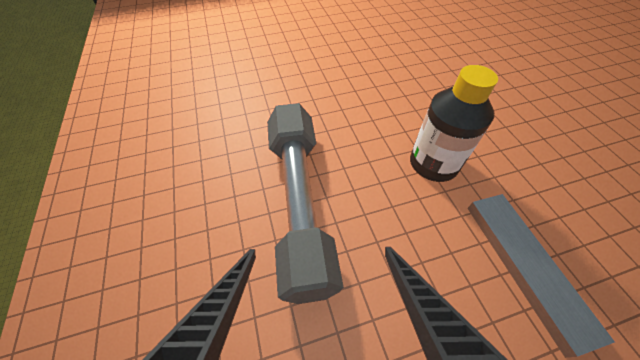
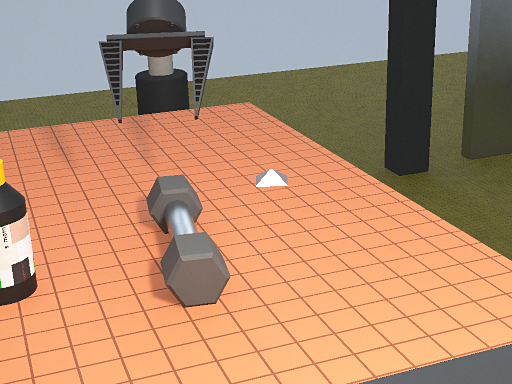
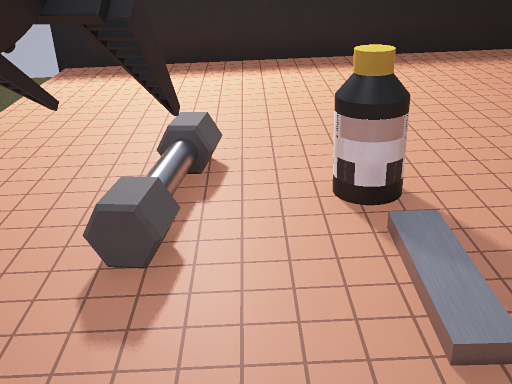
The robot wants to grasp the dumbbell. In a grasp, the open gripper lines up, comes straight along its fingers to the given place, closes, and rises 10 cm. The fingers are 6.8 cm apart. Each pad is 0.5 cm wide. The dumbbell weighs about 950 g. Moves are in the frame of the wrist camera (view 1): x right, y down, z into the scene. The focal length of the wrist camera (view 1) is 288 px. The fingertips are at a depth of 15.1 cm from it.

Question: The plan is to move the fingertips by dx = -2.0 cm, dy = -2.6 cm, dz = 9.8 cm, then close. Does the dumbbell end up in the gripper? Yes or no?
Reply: No

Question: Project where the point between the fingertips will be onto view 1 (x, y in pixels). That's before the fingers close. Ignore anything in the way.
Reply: [296, 193]

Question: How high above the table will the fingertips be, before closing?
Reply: 3.4 cm

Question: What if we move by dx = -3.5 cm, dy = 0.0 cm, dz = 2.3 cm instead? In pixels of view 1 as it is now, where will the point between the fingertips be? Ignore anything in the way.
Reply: [262, 242]

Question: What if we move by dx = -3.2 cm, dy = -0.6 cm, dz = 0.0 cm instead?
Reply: [259, 241]

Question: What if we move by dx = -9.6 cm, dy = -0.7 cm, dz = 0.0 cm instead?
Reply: [137, 239]

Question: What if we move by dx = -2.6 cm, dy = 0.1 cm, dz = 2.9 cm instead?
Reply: [278, 242]
